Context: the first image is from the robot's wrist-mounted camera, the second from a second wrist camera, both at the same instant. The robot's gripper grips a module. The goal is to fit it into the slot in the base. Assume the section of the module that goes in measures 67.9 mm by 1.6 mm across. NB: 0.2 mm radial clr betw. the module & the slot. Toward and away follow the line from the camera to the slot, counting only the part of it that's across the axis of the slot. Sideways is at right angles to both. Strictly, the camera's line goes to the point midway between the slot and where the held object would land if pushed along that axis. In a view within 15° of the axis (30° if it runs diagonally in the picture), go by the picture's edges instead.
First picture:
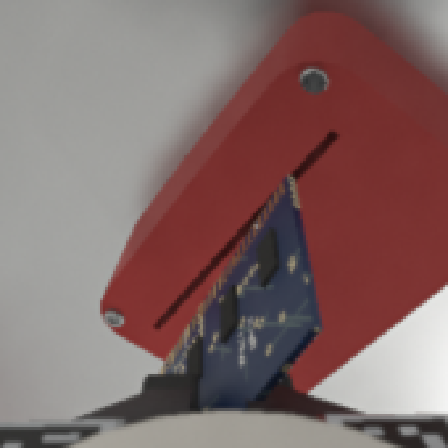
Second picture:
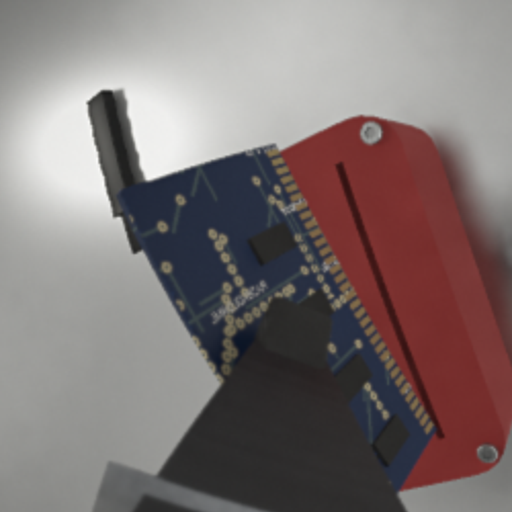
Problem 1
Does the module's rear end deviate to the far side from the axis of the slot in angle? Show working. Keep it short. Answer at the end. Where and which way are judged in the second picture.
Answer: If it were straight, the module would be seen about 26° from end-on
It's seen about 37° from end-on
Its rear end leans 37 - 26 = 11° to the far side, so its leading end points to the near side
Answer: yes
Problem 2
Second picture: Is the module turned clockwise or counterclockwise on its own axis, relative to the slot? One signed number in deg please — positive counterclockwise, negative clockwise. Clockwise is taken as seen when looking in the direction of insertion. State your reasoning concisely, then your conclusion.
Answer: Across its leading end, its midline runs from (276, 150) to (431, 425)
Matched to the slot, that would run from (289, 141) to (416, 428)
So it's rolled about 7° counterclockwise
Answer: 7
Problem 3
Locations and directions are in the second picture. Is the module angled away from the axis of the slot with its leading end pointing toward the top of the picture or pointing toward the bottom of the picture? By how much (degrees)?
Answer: up, 5°
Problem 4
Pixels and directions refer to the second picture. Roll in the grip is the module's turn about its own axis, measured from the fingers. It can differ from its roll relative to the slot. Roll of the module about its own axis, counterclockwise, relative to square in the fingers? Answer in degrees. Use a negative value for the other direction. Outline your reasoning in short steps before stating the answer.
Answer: Across its leading end, its midline runs from (276, 150) to (431, 425)
Square in the fingers, that would run from (238, 200) to (481, 392)
So it's rolled about 27° clockwise
Answer: -27
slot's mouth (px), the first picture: (233, 242)
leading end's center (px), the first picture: (205, 305)
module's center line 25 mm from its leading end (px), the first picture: (206, 398)
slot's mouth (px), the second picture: (389, 305)
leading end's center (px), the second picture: (352, 292)
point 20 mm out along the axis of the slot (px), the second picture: (355, 330)
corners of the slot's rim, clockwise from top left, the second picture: (336, 168), (343, 165), (443, 434), (436, 436)
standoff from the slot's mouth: 14.4 mm
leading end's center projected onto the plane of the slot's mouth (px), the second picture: (377, 279)
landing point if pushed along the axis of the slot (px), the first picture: (218, 261)
